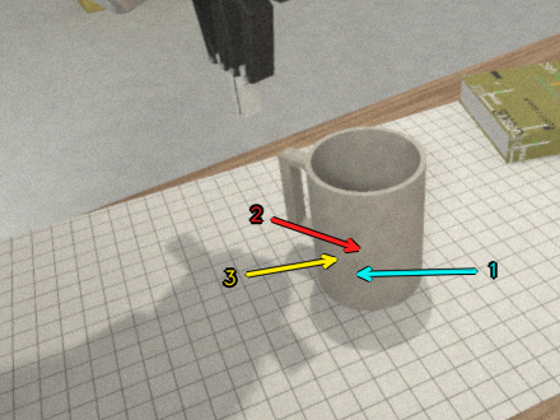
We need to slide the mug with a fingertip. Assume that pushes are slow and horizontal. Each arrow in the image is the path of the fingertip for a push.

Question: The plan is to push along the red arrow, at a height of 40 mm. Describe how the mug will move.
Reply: It slides, and turns counterclockwise by about 25° (seen from above).

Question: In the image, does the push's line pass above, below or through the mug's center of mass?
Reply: Below it

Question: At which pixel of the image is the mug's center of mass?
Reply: (359, 223)

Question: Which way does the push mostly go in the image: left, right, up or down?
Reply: right

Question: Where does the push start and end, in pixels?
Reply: From (273, 219) to (357, 248)
